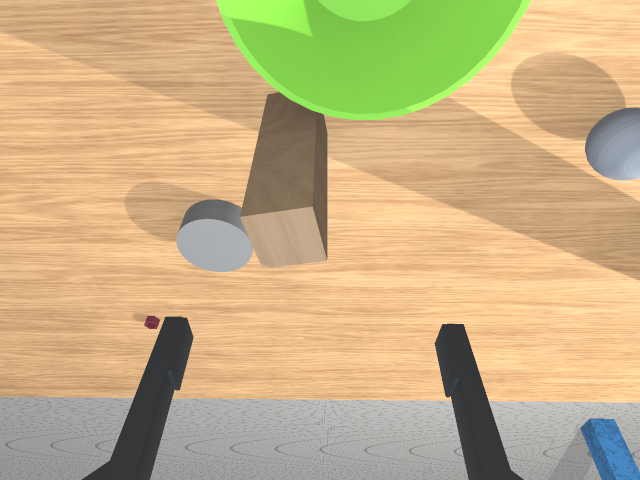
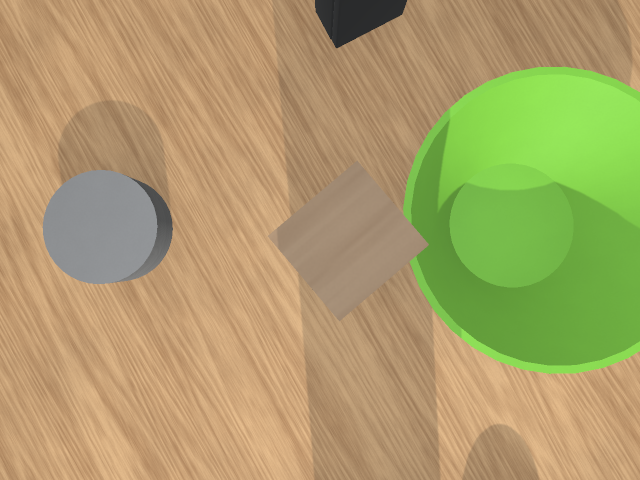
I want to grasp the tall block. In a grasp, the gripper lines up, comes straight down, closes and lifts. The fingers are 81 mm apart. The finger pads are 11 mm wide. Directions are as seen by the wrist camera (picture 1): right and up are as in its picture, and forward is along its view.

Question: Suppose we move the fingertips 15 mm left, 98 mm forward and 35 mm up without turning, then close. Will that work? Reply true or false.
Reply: false

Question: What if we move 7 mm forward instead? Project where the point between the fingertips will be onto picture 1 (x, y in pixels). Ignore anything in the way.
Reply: (314, 326)

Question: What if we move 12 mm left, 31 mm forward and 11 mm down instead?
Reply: (286, 342)
